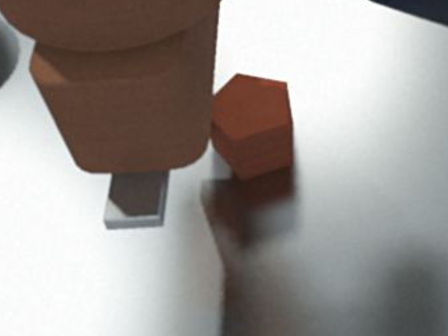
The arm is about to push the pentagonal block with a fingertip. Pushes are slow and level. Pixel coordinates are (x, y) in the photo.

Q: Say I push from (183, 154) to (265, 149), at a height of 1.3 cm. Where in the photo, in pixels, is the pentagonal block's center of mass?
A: (253, 124)

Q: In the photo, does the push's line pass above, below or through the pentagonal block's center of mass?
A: Below it

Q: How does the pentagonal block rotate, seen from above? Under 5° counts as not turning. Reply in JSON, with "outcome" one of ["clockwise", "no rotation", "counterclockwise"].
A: {"outcome": "counterclockwise"}
